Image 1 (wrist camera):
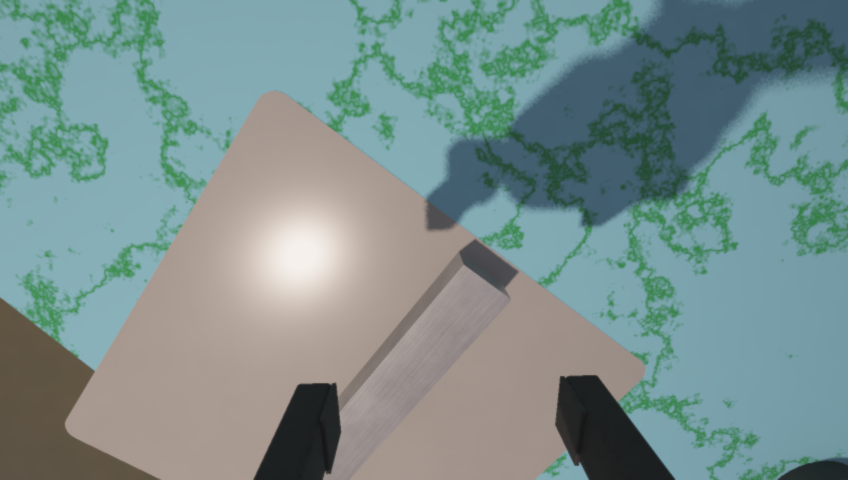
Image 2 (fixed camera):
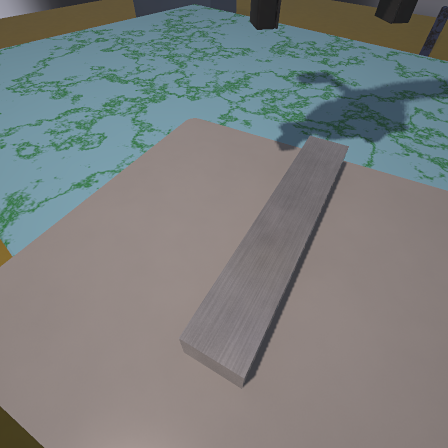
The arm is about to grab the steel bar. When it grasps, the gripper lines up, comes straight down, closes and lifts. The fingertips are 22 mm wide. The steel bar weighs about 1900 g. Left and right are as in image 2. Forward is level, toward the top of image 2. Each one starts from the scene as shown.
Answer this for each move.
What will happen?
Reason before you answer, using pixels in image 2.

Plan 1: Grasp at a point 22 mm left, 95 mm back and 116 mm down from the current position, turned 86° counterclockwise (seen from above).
Open fingertips: (277, 195) and (302, 274)
Their height above the table: 12 mm
Way in: a finger hits the steel bar at (291, 182).
Answer: A finger hits the steel bar on the way in.

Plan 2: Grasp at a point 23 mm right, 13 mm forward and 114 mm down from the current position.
Open fingertips: (279, 154) and (352, 147)
Their height above the table: 14 mm
Way in: clear.
The fingers overlap it by 13 mm from their tips.
They meet a corner or a slope.
That's too steep for friction to hold.
Answer: It slips out as the fingers close.
